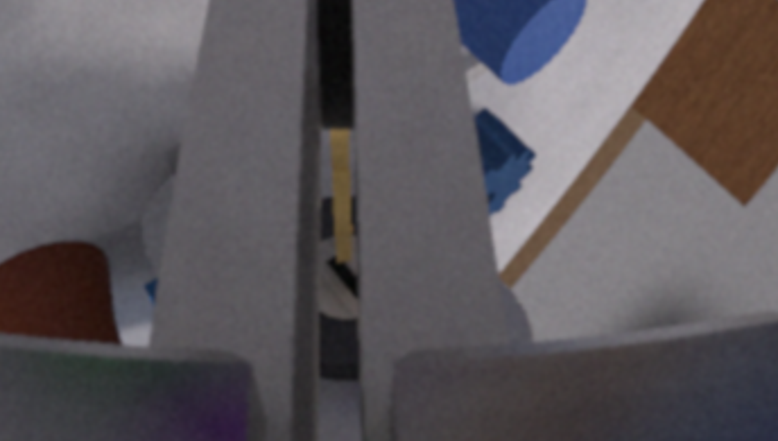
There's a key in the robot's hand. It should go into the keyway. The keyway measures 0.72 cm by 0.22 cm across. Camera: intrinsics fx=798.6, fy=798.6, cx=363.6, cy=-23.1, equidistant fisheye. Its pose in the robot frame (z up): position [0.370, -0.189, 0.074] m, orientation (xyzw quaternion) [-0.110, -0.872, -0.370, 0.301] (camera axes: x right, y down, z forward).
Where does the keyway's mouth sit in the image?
(346, 276)

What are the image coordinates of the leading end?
(344, 255)

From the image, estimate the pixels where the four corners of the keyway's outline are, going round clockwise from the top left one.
(325, 261), (337, 253), (368, 290), (355, 299)

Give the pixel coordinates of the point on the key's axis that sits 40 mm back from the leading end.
(337, 30)

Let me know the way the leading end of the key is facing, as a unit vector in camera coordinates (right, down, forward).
[0.00, 0.80, 0.60]

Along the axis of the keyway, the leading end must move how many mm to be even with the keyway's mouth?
5.5 mm

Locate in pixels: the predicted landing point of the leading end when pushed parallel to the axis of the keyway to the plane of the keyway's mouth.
(343, 271)

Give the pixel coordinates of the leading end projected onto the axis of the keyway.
(347, 260)

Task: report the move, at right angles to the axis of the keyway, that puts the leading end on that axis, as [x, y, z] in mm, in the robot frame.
[0.1, 0.0, 0.8]

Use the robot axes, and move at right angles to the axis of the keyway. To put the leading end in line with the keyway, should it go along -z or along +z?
+z

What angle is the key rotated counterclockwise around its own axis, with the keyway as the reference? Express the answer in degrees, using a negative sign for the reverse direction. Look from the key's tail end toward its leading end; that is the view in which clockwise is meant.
-36

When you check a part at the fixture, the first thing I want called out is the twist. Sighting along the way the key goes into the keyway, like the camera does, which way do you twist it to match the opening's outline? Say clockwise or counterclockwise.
counterclockwise

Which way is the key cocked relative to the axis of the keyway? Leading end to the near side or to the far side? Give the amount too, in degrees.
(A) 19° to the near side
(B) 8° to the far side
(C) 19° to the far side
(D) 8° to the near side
D

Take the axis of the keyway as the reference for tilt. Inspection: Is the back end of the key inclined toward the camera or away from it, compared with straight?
The back end is inclined 8° away from the camera.

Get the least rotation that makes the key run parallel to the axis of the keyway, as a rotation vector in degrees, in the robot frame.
[-8, 0, 4]

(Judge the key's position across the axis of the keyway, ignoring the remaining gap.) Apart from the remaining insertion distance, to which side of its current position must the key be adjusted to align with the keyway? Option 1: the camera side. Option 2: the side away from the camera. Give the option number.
1

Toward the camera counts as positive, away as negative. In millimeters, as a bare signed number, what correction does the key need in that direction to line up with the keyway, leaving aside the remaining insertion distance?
0.7

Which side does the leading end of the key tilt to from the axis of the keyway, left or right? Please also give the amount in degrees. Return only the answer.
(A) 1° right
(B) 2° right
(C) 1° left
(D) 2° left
B
